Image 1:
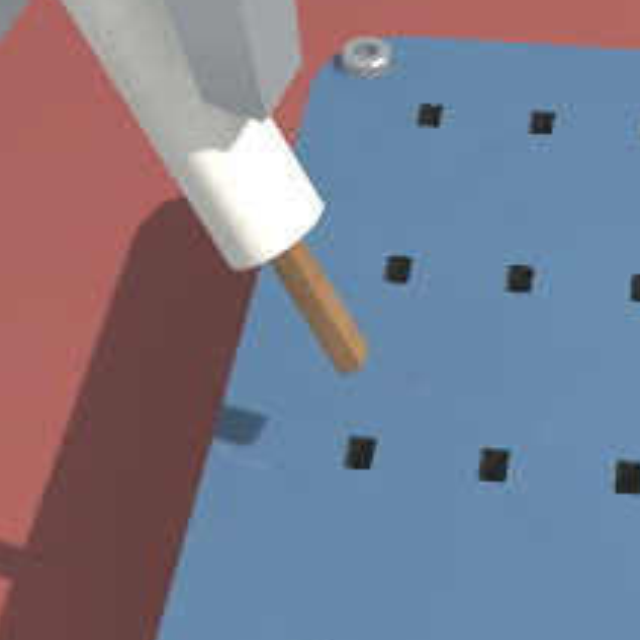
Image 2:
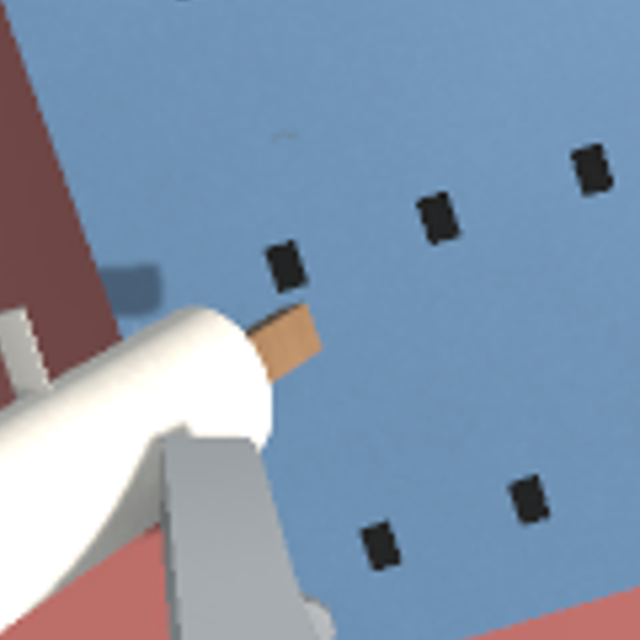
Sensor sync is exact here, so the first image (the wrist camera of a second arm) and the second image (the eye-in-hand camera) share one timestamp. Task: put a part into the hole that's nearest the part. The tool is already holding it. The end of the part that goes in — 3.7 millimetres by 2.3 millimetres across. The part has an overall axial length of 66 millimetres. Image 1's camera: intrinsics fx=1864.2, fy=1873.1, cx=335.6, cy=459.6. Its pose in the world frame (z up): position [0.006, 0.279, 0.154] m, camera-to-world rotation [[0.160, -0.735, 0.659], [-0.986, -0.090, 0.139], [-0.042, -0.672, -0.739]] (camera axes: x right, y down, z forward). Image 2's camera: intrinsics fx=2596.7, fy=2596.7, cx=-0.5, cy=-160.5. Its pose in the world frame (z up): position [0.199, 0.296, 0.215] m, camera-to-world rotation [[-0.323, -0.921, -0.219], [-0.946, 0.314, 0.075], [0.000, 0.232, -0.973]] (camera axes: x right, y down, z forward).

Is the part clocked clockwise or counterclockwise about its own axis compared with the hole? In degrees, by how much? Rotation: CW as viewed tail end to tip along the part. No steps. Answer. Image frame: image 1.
counterclockwise, 5°
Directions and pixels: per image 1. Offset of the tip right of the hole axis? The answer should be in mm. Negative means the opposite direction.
-0.1
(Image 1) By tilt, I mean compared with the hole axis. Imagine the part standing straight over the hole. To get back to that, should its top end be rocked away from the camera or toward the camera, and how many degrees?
Toward the camera, 21 degrees.
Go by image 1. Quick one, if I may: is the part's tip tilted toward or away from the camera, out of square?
Toward
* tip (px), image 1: (354, 361)
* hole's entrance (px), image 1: (360, 452)
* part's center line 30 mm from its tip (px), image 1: (169, 62)
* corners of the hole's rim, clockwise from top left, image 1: (349, 435), (377, 438), (370, 470), (342, 467)
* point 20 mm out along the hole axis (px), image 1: (352, 289)
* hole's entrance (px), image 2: (286, 266)
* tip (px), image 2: (302, 328)
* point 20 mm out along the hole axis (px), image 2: (317, 380)
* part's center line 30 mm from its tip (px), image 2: (81, 466)
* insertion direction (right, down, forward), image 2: [0.00, -0.23, 0.97]
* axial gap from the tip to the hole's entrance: 11.5 mm
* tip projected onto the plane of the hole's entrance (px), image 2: (285, 266)
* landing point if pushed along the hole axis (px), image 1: (359, 452)
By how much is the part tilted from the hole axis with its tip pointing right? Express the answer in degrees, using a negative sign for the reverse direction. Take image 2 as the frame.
31
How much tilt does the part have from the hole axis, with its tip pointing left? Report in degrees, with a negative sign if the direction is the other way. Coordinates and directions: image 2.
-31
